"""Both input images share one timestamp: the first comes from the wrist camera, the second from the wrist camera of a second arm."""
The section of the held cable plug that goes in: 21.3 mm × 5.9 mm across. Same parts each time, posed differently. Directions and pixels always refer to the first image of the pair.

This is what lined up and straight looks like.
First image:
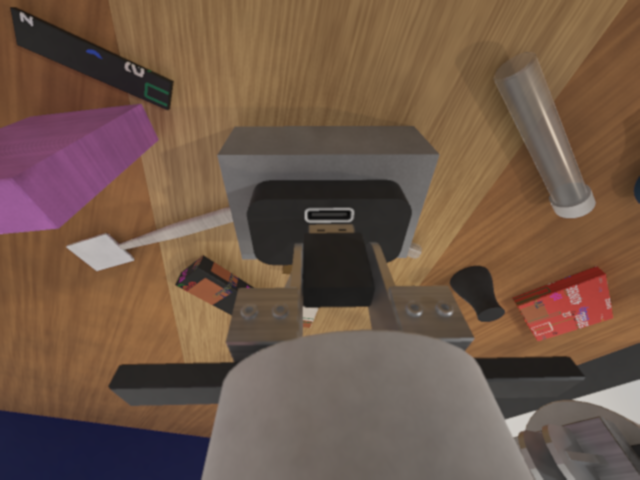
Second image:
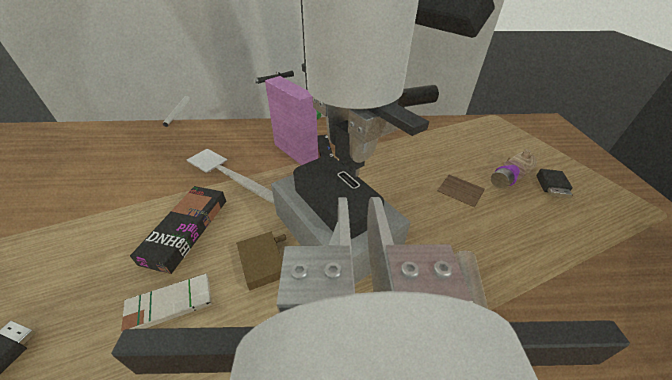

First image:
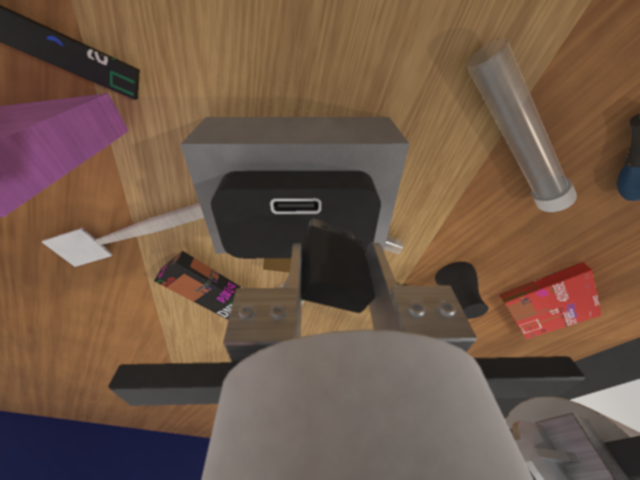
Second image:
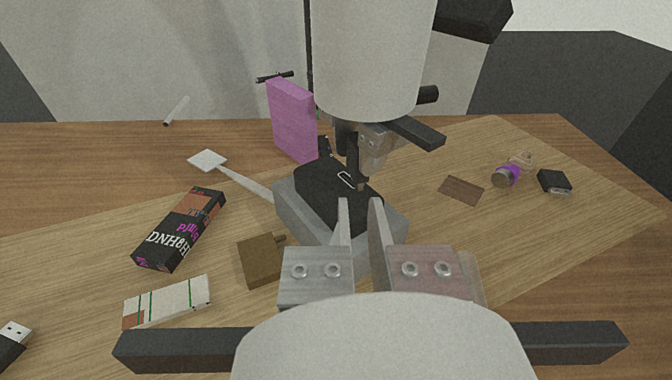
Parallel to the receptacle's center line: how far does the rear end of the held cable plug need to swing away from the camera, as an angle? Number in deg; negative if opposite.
0.0
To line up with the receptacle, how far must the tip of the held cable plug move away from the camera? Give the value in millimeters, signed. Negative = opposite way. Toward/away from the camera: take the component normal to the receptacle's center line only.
-5.6

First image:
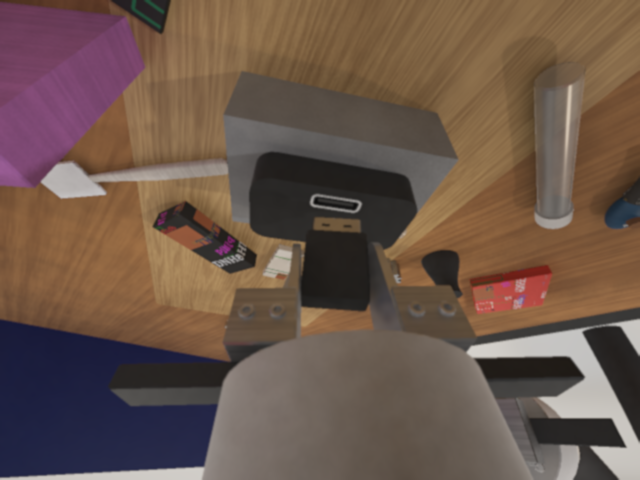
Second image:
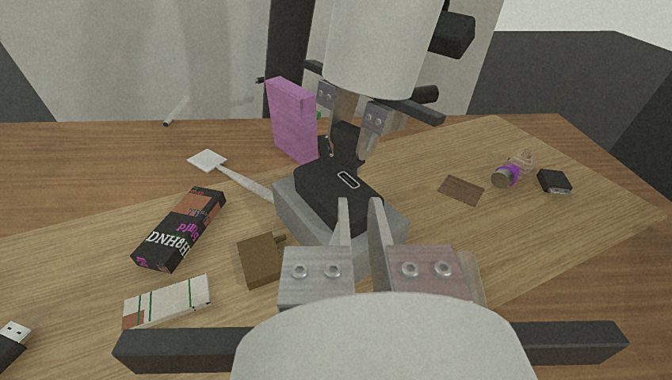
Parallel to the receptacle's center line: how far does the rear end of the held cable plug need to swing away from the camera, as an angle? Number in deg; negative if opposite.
-0.5
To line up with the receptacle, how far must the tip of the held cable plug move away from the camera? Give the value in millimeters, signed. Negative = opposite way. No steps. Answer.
0.1

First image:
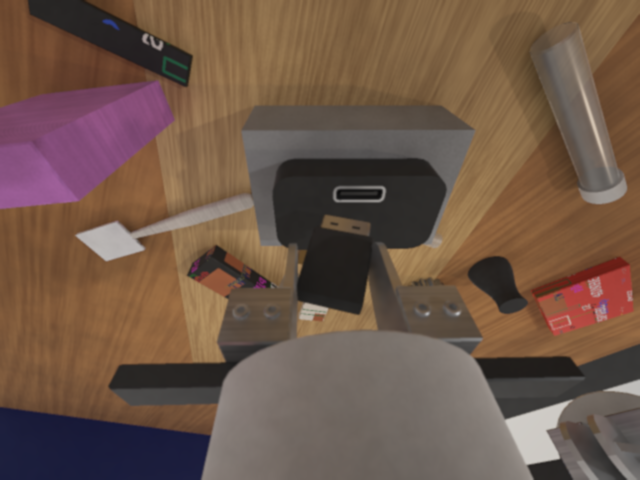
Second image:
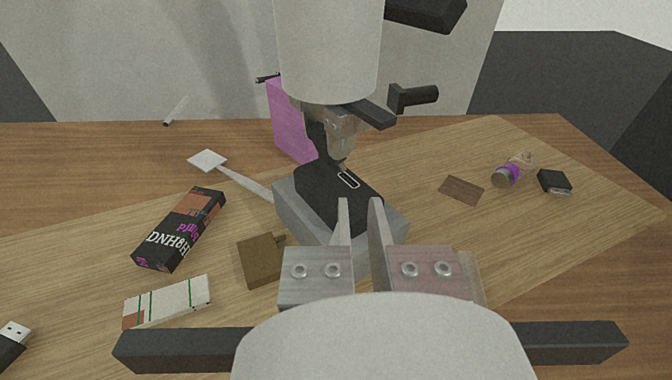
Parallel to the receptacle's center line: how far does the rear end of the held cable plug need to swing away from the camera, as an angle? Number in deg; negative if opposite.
-11.1
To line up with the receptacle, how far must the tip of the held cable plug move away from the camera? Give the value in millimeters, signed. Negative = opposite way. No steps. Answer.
-4.7
